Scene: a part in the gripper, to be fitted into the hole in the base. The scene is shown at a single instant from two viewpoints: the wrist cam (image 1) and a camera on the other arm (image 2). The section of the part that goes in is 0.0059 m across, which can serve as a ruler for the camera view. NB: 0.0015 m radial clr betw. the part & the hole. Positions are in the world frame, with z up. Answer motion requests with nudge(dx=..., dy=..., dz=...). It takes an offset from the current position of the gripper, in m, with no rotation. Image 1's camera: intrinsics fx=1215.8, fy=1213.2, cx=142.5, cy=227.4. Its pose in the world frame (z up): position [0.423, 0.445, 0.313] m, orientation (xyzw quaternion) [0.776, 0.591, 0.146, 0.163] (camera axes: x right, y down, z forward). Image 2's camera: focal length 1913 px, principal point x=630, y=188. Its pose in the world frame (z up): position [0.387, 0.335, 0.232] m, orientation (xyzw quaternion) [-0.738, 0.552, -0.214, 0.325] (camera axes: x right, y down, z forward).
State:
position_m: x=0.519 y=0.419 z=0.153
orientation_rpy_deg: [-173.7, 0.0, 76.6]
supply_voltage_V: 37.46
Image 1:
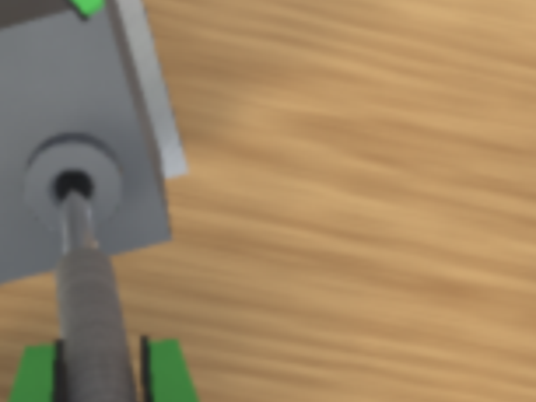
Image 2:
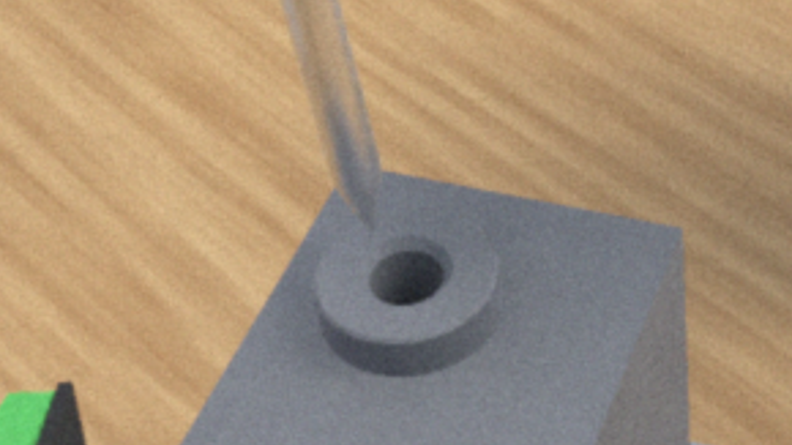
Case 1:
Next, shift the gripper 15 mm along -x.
nudge(dx=-0.015, dy=0.000, dz=0.000)
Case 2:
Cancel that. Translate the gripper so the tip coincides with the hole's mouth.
nudge(dx=0.004, dy=-0.001, dz=-0.010)
